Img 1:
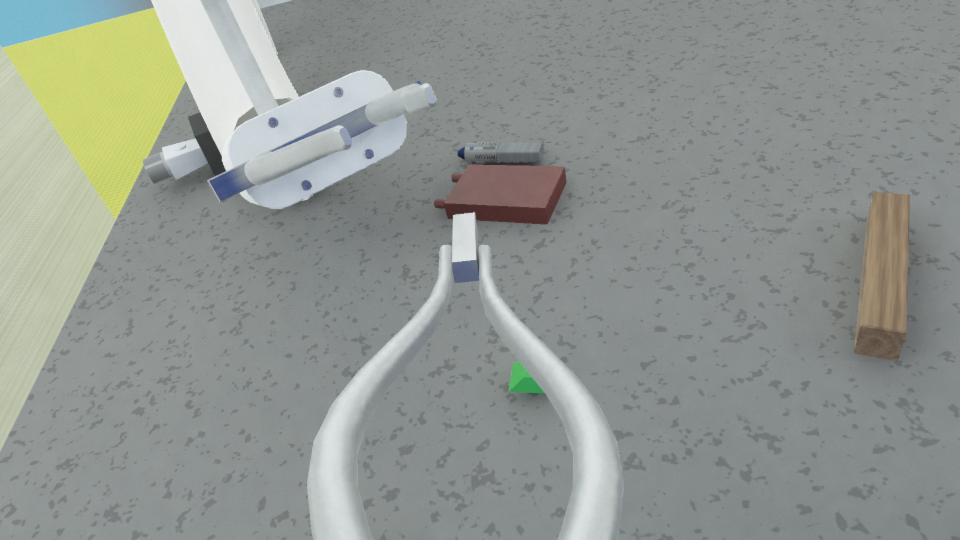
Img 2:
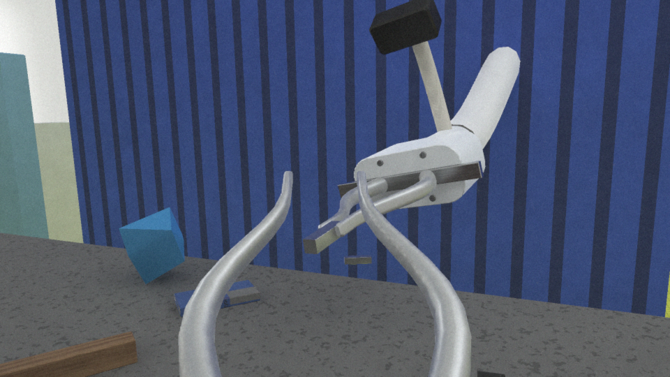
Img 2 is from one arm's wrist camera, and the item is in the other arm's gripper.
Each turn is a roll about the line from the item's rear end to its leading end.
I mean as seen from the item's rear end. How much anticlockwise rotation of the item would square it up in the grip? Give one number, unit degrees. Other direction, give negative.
-7
